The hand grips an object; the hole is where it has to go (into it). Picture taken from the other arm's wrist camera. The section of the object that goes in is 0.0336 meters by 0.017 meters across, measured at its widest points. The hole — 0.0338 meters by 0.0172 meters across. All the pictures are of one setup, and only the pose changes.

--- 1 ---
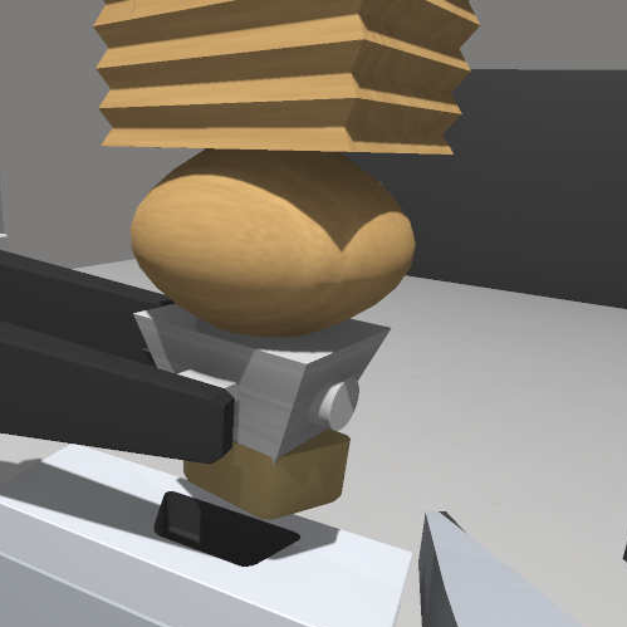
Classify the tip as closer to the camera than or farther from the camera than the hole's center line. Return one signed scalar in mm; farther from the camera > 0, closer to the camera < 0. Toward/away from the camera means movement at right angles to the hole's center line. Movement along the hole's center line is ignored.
-2.3
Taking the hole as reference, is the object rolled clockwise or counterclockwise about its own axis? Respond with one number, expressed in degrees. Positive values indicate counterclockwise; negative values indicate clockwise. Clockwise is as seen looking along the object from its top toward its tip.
-16
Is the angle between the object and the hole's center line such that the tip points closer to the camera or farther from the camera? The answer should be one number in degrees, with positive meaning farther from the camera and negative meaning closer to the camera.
1
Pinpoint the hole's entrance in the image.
[216, 529]

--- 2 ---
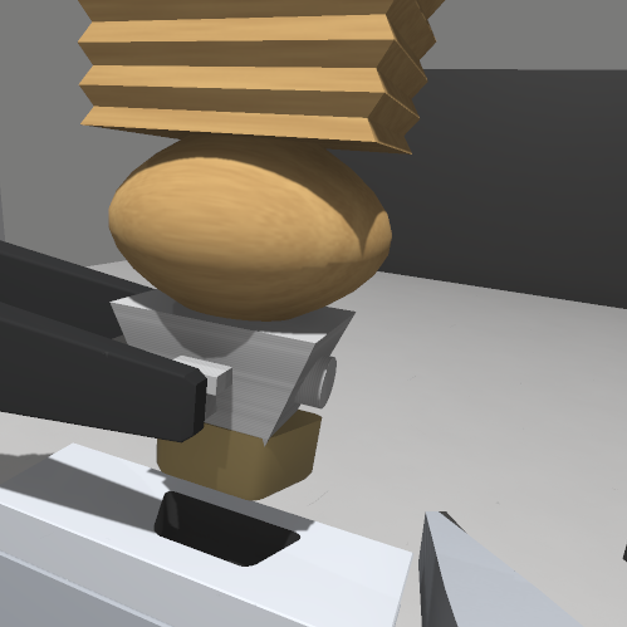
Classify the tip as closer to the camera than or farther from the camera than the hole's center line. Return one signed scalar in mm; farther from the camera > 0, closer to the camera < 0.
0.0
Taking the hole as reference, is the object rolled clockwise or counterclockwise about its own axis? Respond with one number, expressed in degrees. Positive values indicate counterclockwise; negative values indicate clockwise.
0
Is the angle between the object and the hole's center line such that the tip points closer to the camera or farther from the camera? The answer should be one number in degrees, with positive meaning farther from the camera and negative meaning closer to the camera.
0
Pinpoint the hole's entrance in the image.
[216, 529]

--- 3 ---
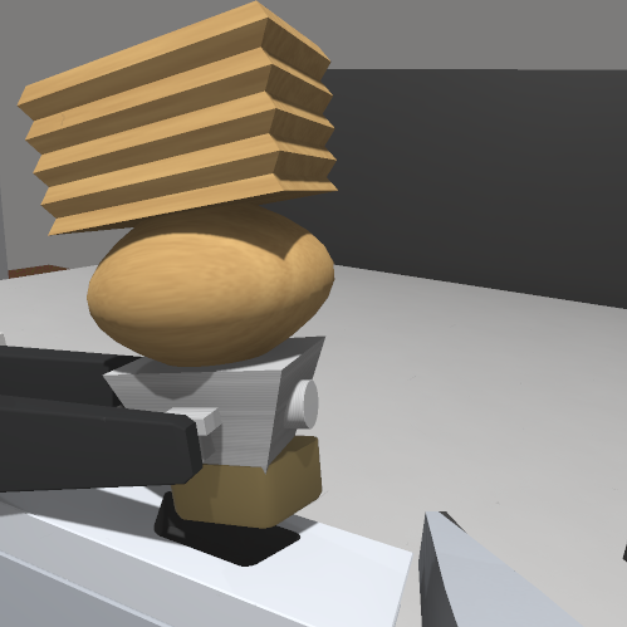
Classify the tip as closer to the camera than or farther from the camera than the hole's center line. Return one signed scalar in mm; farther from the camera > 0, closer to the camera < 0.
2.4
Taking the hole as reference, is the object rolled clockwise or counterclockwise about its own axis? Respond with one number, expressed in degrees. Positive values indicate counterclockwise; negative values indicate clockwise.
0
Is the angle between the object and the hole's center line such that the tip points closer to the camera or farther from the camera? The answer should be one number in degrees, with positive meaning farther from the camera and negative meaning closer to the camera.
-5
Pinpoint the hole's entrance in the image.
[216, 529]

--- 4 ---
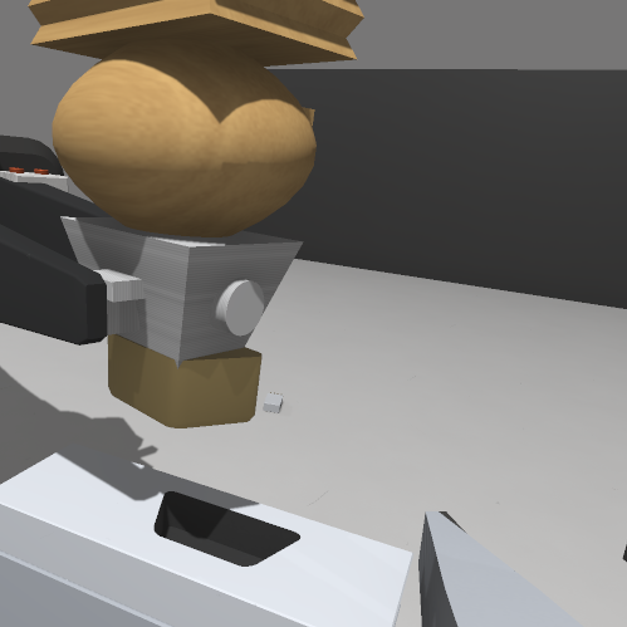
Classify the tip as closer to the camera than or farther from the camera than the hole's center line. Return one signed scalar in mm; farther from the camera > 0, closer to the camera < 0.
6.4
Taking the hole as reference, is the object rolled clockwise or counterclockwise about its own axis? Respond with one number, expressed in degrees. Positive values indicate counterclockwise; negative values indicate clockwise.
-21
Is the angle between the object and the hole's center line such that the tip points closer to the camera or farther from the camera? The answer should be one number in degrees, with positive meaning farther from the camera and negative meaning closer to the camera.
0
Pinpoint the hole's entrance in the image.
[216, 529]

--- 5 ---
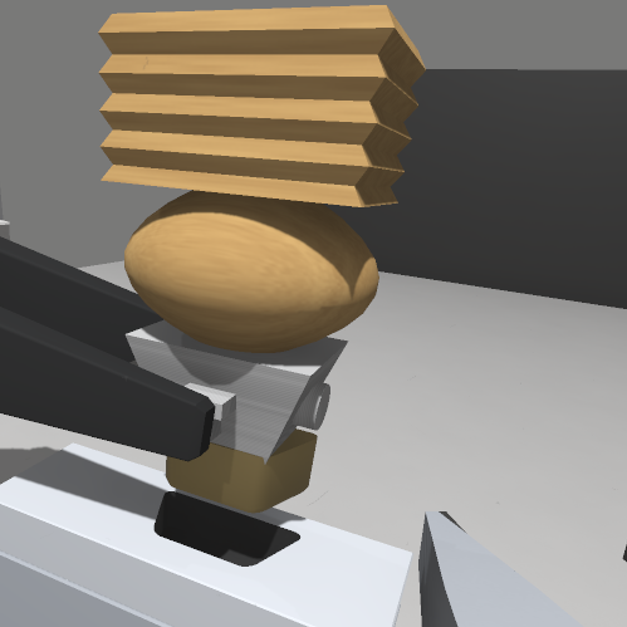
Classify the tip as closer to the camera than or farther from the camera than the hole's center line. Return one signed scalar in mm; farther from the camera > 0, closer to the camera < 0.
7.3
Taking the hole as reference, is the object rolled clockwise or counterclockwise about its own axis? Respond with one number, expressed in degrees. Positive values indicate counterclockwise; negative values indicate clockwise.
0
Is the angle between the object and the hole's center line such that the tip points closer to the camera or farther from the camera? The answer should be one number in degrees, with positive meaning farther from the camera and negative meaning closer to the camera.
0
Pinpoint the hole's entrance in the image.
[216, 529]

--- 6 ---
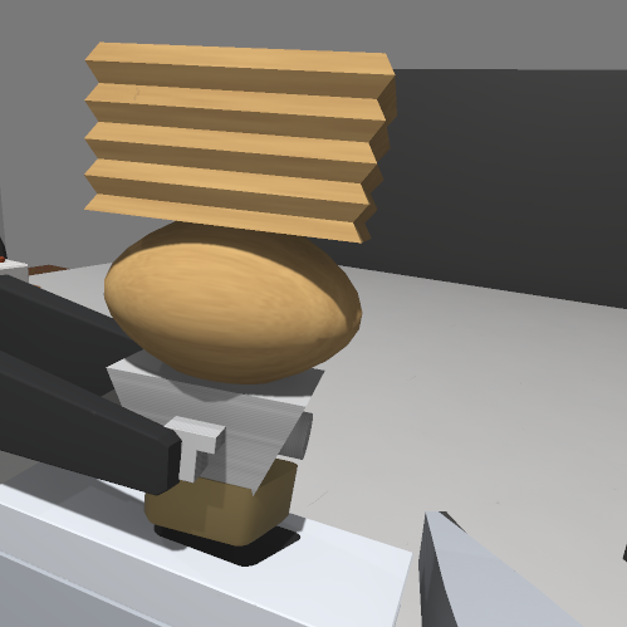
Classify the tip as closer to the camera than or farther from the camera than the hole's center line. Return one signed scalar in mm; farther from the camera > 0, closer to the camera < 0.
1.1
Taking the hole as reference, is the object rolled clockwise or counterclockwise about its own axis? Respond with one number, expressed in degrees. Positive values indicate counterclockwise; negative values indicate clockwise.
8
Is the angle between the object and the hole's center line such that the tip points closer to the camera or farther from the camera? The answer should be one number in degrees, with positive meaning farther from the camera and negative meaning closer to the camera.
-3
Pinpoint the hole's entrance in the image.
[216, 529]

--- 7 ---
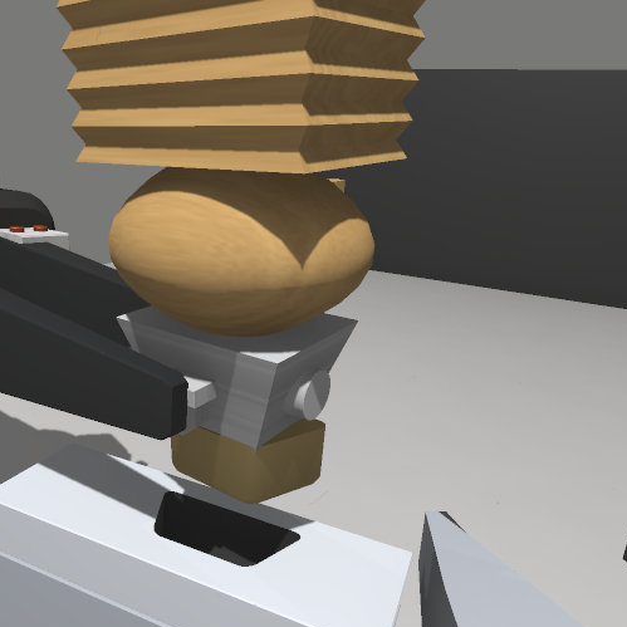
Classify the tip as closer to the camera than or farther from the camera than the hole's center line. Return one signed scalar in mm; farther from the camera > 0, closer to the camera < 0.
5.0
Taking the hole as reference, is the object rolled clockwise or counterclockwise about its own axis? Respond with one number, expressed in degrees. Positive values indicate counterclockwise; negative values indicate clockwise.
-14
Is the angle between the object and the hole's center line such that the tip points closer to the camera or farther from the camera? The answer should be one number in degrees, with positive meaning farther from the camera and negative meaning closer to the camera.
4
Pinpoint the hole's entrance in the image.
[216, 529]

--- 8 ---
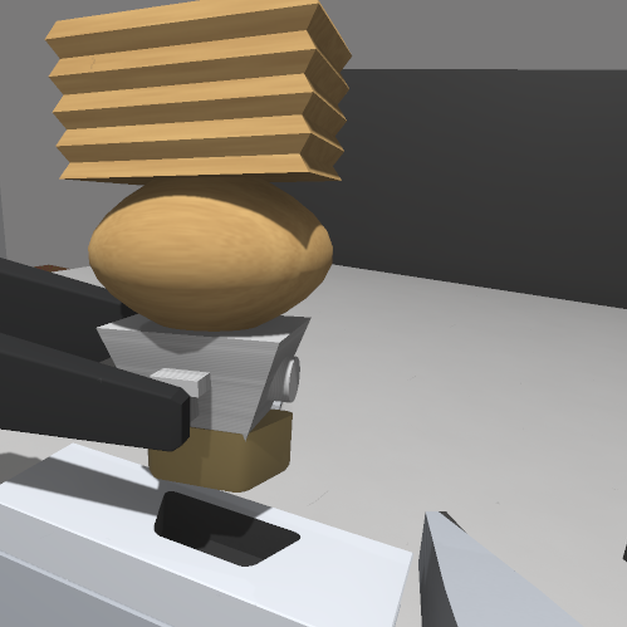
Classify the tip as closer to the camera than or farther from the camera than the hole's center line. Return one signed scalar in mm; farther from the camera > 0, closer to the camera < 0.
9.8
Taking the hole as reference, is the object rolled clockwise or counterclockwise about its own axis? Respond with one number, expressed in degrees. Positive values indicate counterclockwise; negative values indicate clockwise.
5
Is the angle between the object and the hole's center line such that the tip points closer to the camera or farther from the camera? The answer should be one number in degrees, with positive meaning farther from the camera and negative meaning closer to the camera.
-4
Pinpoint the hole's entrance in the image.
[216, 529]
